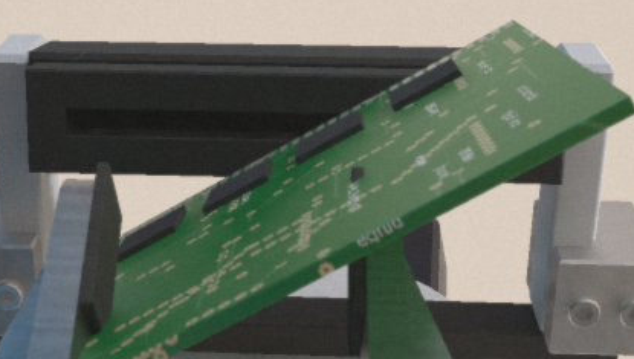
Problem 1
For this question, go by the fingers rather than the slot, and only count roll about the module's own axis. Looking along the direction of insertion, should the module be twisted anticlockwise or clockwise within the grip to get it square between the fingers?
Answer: clockwise
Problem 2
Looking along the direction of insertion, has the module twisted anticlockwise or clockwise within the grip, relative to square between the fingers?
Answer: anticlockwise
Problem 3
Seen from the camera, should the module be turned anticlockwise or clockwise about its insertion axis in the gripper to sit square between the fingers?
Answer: Clockwise
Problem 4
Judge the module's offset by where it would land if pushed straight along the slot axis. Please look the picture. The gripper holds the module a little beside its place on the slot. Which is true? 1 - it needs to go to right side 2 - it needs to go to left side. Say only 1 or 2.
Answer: 2
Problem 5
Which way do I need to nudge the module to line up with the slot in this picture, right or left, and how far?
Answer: Left, 3.2 mm
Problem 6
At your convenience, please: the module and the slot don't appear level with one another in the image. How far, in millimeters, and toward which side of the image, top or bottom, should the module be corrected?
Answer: Toward the top, 1.0 mm
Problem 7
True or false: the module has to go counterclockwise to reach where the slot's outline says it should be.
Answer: False.
